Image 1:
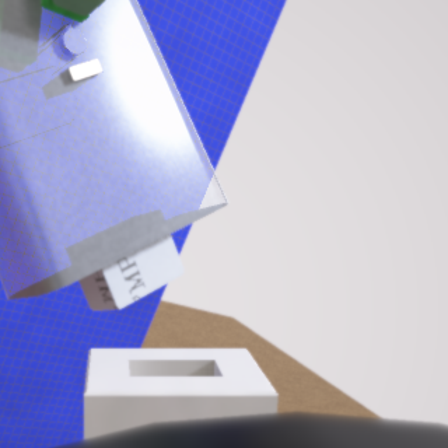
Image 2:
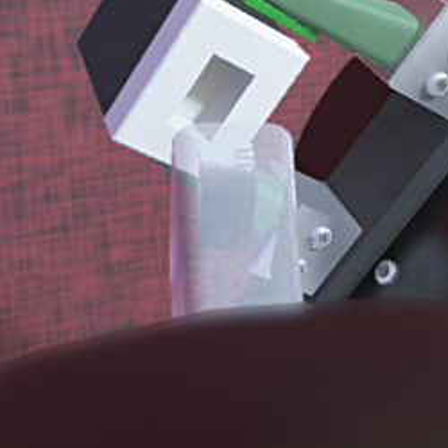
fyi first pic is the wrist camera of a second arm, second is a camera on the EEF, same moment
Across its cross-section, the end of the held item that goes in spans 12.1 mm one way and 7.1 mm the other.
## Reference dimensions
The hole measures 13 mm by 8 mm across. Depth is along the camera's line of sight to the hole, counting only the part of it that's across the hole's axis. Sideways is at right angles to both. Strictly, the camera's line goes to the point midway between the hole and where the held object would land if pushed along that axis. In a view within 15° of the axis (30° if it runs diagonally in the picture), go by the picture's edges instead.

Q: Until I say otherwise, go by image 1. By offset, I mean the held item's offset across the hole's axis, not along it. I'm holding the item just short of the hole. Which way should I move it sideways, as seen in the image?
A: Right.

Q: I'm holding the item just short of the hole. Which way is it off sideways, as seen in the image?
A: Left.

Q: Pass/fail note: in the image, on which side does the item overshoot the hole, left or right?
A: Left

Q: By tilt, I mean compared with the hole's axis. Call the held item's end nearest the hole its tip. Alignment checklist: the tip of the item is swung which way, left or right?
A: right

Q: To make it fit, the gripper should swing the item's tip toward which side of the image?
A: Left

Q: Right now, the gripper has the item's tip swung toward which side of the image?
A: Right

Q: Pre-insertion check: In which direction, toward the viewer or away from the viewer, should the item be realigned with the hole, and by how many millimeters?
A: Away from the viewer, 2.3 mm

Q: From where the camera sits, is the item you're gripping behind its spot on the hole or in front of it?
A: In front

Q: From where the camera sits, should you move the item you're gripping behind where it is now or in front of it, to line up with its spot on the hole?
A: Behind
